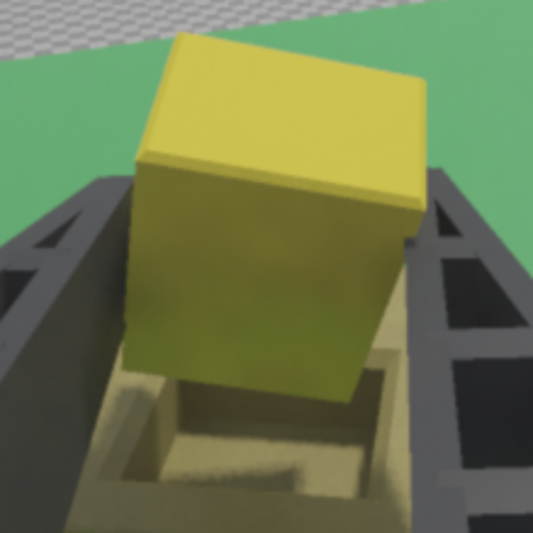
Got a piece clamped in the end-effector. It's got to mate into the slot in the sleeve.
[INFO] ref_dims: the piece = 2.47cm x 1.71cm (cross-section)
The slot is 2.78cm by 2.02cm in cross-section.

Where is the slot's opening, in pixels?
[261, 409]

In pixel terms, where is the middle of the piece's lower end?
[247, 322]

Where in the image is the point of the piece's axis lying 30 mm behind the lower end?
[287, 146]

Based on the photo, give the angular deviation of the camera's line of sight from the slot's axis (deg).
46 deg

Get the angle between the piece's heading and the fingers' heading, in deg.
74 deg

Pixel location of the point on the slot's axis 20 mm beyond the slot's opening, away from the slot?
[250, 272]

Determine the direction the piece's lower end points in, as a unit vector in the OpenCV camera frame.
[-0.24, 0.72, 0.65]

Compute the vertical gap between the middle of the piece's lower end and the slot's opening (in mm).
11.9 mm

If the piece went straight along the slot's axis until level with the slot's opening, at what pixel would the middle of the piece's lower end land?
[254, 400]

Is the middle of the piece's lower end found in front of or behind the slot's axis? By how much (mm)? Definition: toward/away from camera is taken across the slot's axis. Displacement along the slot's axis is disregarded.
Behind, 1.5 mm

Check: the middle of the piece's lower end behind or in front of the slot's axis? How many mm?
Behind, 1.5 mm

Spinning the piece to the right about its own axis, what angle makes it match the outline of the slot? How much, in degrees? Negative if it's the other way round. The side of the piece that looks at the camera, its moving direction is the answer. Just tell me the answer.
-6

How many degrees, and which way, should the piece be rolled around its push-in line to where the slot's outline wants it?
6° clockwise.

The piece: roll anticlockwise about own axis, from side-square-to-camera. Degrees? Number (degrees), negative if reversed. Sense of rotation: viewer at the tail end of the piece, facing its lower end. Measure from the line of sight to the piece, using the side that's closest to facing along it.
+3

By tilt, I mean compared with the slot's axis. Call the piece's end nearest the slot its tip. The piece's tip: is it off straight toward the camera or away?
Away, by 19°.

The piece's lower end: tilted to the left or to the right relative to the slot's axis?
Left
